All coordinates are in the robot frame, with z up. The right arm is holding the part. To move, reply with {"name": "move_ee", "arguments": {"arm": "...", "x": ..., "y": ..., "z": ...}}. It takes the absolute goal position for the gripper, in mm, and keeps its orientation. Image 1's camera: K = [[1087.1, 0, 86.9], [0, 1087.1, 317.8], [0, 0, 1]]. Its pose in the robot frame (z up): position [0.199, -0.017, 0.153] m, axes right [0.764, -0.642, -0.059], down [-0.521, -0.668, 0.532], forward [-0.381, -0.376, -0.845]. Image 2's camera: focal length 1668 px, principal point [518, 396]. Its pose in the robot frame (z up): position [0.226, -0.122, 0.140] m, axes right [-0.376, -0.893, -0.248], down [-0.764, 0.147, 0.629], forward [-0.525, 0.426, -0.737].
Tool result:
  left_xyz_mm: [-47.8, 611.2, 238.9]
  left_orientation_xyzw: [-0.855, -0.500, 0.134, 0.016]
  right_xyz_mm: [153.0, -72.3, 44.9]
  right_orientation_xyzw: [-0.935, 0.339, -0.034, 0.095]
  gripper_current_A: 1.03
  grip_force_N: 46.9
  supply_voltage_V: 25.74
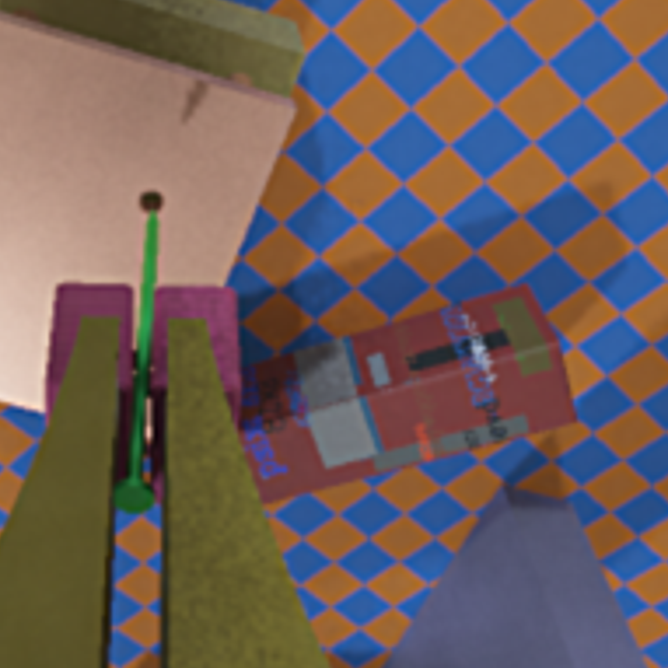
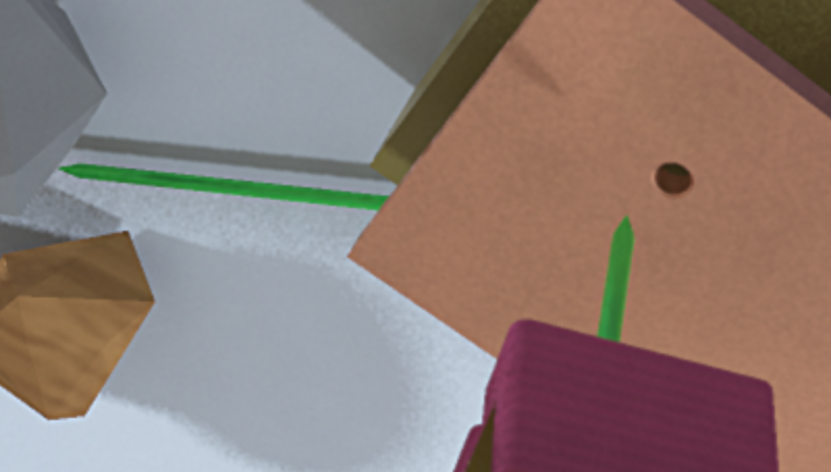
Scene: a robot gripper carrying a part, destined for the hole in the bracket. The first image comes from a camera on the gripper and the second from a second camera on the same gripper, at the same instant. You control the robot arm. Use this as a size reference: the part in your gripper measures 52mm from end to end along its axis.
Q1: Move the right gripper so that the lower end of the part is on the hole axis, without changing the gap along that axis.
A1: {"name": "move_ee", "arguments": {"arm": "right", "x": 150.9, "y": -74.3, "z": 44.9}}
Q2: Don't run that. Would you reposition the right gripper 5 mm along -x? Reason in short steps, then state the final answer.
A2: Now at [153.0, -72.3, 44.9]
Move by [-5.0, 0.0, 0.0]
x: 153.0 - 5.0 = 148.0
y: -72.3 + 0.0 = -72.3
z: 44.9 + 0.0 = 44.9
Final answer: {"name": "move_ee", "arguments": {"arm": "right", "x": 148.0, "y": -72.3, "z": 44.9}}
